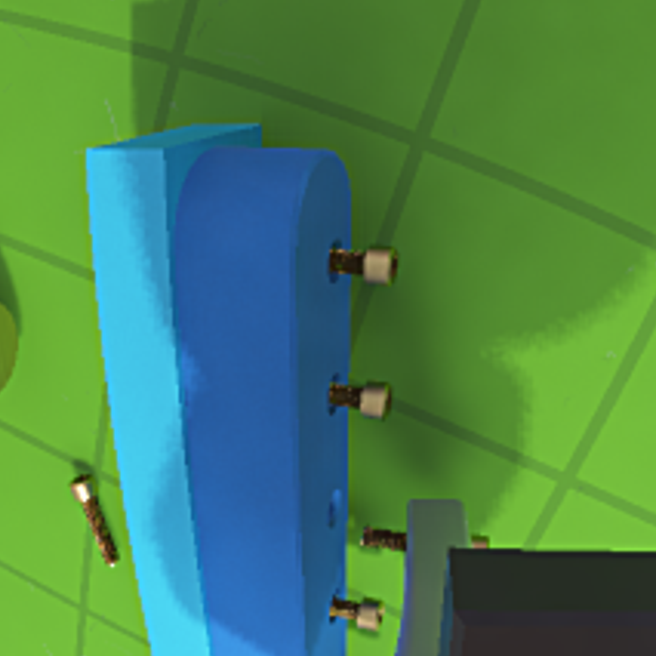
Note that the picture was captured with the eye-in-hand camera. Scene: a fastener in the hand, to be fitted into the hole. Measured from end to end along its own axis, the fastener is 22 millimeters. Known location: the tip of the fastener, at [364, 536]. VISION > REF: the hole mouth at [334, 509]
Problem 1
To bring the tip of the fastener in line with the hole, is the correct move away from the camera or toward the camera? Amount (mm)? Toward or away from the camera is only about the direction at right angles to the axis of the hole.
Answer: 0.4 mm away

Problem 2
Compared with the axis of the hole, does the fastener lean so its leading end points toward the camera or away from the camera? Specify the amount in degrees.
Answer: Can't tell exactly from this view: somewhere between 11.0° toward and 23.0° away. A closer look or another angle would help.

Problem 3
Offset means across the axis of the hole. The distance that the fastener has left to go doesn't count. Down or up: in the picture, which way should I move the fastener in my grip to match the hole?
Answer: up

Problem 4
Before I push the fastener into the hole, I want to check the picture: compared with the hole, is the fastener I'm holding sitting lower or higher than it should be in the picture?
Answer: lower

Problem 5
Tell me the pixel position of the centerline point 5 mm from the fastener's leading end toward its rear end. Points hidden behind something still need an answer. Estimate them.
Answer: [391, 540]

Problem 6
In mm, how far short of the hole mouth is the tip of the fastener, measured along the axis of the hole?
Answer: 6.4 mm

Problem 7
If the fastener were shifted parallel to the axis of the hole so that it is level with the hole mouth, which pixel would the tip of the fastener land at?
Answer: [330, 529]

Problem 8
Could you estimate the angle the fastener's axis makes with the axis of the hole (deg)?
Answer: 4.1
